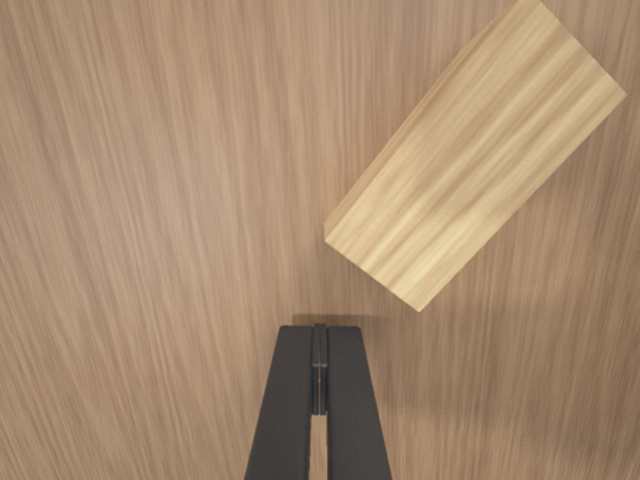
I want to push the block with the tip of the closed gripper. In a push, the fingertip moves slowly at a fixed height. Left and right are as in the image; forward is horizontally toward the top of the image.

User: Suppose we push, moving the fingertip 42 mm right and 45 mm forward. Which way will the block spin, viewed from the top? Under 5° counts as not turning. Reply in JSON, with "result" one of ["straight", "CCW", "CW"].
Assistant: {"result": "CCW"}
